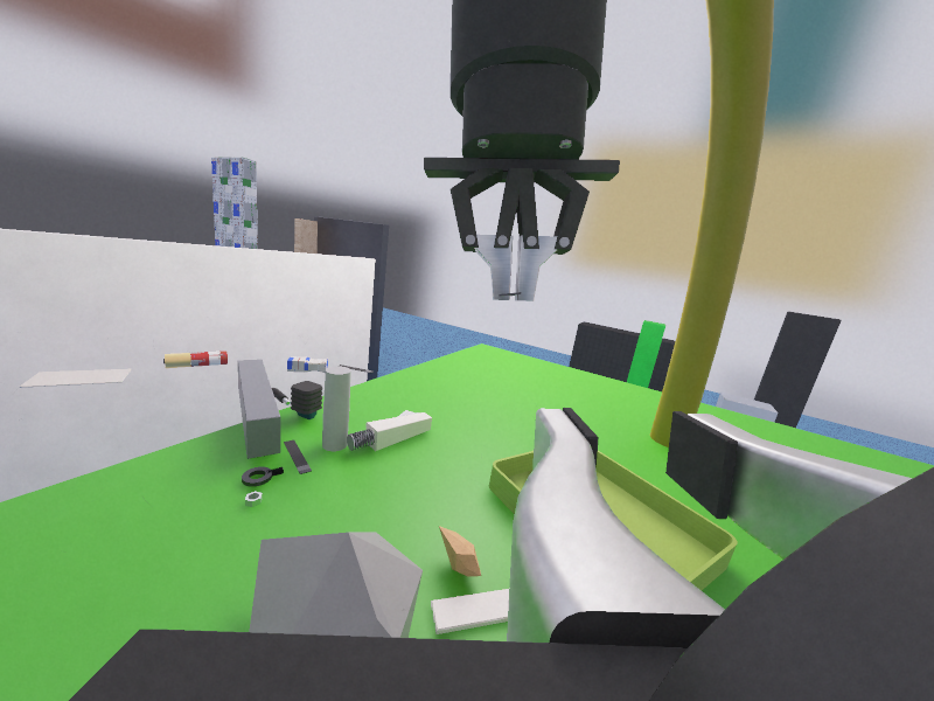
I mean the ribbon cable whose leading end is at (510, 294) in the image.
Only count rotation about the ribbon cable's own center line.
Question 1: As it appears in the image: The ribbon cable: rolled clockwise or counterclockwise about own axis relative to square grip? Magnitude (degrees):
Counterclockwise, 8°

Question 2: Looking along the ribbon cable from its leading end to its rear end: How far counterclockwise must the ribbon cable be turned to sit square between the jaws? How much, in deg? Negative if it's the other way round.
-8

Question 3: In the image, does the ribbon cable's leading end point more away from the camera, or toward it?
Toward
